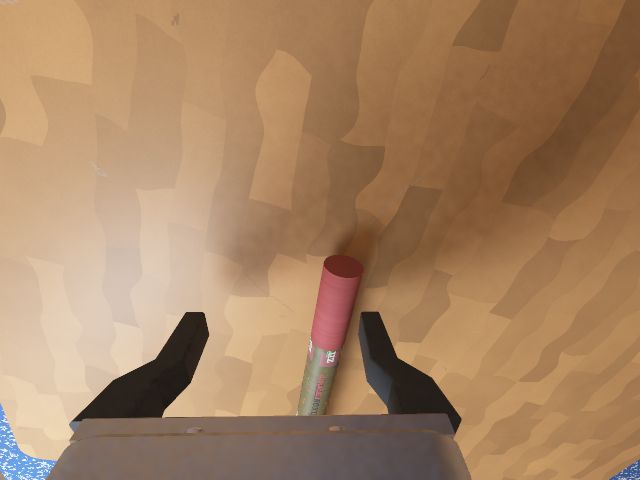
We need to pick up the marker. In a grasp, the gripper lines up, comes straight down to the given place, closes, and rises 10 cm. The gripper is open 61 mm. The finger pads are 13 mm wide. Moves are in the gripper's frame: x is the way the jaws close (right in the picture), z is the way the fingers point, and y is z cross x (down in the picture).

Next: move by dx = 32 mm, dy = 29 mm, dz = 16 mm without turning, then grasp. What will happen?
A finger catches its edge, and pushes it aside.

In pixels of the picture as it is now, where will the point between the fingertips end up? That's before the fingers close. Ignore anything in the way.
[353, 344]

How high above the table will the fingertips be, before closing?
2 mm

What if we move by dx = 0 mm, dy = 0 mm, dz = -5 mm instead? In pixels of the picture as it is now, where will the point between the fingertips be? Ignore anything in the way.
[282, 334]

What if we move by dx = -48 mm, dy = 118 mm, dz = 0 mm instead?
[210, 471]
